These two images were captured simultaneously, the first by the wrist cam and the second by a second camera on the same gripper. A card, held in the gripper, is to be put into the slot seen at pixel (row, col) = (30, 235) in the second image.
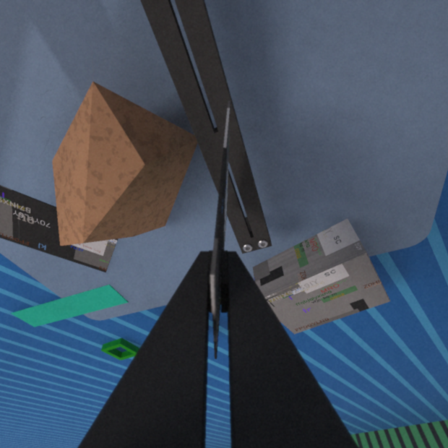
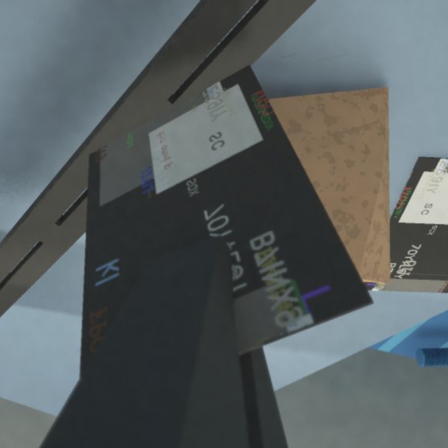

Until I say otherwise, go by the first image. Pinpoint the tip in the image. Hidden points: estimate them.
(227, 164)
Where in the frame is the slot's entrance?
(240, 202)
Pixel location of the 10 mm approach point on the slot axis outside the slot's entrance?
(241, 212)
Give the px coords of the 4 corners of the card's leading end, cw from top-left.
(228, 104), (230, 104), (227, 206), (225, 206)
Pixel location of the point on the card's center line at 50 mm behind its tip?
(221, 239)
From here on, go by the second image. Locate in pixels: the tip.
(165, 112)
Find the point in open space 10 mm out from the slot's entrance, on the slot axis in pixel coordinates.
(237, 44)
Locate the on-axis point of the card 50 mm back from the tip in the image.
(186, 223)
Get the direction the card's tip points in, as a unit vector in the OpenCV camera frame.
[-0.14, -0.74, 0.66]
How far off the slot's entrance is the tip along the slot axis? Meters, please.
0.0085 m
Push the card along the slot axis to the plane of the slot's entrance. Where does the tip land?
(167, 99)
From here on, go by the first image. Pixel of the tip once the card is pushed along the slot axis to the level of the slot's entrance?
(227, 156)
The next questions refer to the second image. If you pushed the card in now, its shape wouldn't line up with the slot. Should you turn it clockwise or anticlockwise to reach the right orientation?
Turn it anticlockwise.
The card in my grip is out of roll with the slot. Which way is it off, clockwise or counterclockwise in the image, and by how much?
Clockwise, by 20.1°.
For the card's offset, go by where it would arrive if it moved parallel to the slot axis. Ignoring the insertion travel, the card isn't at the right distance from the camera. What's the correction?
Bring it closer to the camera.
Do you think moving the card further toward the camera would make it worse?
No
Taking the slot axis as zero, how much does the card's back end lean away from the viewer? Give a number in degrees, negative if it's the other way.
0.4
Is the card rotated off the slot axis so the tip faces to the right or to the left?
Left
